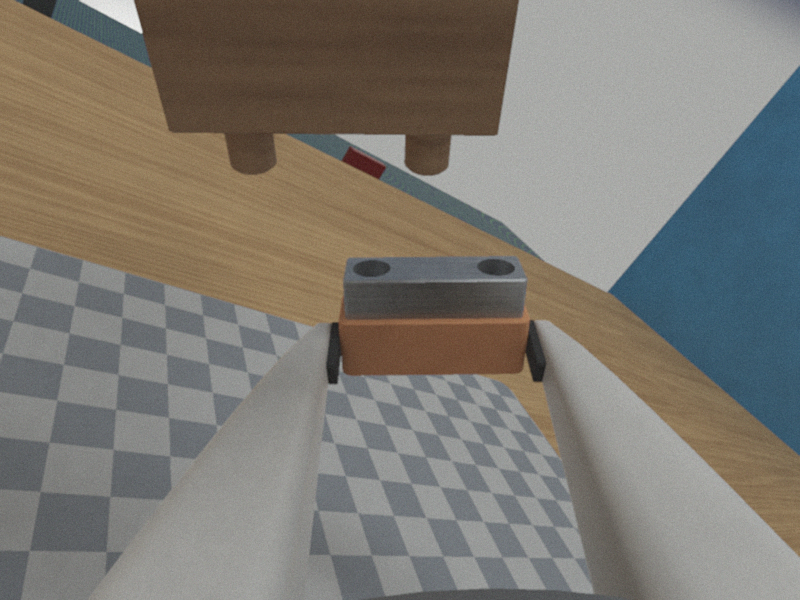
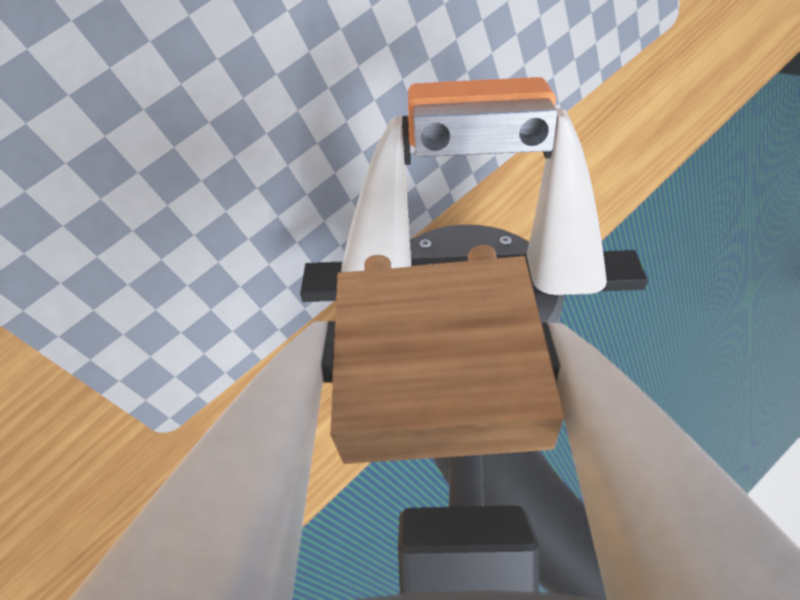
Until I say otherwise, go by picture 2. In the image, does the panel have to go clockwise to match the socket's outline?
Yes.
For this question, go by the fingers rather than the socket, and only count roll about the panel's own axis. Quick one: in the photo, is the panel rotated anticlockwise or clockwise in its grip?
It's rotated anticlockwise in its grip.
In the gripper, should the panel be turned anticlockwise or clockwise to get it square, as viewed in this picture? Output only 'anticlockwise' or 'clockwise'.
clockwise
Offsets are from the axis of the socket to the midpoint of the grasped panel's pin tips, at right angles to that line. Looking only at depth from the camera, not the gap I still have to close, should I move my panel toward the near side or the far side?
Toward the near side.
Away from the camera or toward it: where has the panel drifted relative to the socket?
Away from it
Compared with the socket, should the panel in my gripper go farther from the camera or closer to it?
It should go closer to the camera.
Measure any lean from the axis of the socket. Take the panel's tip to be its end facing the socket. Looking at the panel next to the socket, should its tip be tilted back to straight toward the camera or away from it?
Its tip should be tilted back away from the camera.
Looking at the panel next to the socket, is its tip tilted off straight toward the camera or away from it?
Its tip is tilted off toward the camera.
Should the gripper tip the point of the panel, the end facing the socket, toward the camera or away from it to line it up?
Away from it
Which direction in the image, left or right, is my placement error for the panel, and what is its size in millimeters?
Left, 19.5 mm
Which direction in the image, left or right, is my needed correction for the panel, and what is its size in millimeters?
Right, 19.5 mm
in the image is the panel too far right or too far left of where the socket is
too far left
